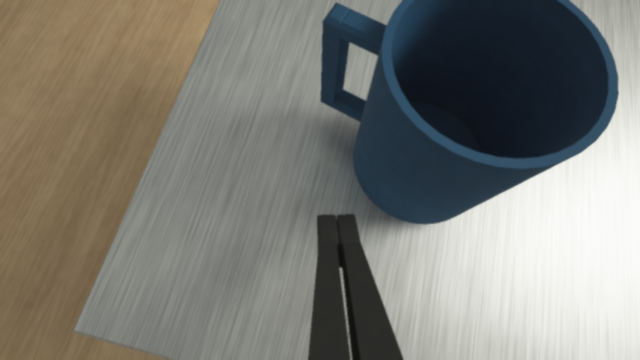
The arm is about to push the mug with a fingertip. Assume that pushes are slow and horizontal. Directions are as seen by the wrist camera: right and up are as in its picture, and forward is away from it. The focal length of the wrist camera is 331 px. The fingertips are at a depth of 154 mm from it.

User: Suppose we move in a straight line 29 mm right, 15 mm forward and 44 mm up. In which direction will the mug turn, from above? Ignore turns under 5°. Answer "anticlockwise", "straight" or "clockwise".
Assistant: clockwise

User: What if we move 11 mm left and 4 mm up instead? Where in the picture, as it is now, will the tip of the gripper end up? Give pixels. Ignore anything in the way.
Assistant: (312, 218)
